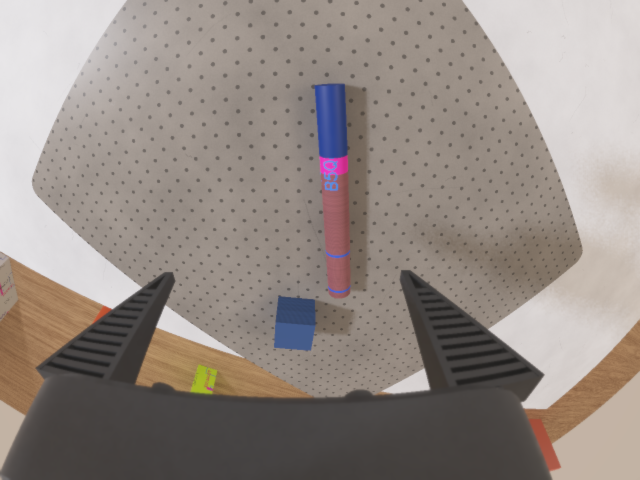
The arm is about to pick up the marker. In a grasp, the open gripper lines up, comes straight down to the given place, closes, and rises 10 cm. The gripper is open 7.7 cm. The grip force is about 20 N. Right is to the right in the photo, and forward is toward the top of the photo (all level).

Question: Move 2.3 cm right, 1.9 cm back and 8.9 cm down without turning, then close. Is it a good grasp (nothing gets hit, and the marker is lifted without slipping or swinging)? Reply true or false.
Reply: false

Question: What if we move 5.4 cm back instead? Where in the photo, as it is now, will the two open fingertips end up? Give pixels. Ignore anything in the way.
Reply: (207, 371) and (380, 372)

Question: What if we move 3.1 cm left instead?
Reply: (104, 274) and (307, 277)

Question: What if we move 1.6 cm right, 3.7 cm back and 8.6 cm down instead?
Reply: (260, 238) and (385, 237)

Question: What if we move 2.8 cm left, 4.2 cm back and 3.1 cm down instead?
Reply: (165, 304) and (316, 306)
